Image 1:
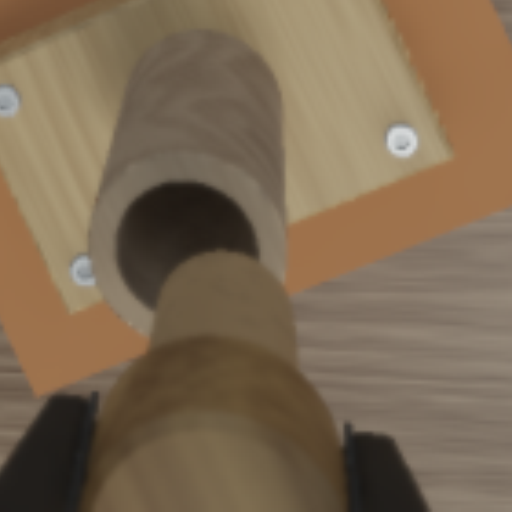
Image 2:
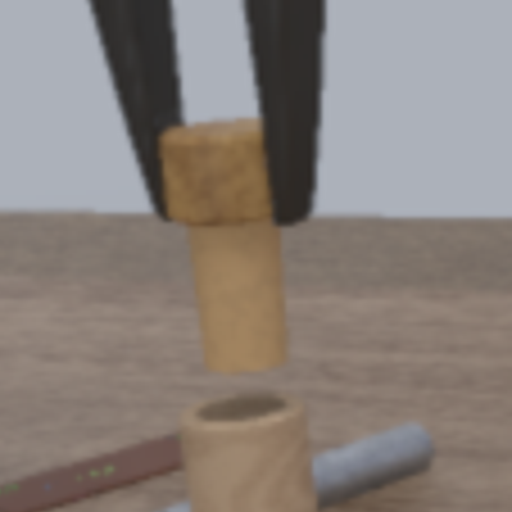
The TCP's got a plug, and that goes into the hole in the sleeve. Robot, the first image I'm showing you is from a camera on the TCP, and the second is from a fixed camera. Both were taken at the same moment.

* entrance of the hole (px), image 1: (186, 251)
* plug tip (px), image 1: (225, 319)
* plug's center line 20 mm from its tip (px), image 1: (219, 419)
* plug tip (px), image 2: (247, 362)
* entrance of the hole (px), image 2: (241, 408)
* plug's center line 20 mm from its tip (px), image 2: (235, 247)
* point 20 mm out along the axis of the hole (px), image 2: (227, 296)
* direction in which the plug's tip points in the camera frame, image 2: [0.08, 0.96, 0.25]
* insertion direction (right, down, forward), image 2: [0.10, 0.95, 0.29]
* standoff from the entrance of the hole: 9 mm
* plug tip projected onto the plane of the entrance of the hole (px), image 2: (253, 414)
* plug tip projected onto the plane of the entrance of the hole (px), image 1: (227, 278)
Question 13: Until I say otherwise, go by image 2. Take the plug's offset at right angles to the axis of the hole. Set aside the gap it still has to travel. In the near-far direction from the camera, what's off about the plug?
It's too near the camera.
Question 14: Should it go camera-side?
No.
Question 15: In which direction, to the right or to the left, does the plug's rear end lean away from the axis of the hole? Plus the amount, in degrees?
1 degree right
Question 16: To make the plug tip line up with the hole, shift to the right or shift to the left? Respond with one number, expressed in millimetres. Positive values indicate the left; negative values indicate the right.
2
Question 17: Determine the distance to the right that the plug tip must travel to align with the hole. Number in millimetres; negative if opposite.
-2
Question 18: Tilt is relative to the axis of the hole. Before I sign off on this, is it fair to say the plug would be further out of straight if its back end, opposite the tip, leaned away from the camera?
Yes
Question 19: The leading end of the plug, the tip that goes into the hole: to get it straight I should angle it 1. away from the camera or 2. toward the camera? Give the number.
1
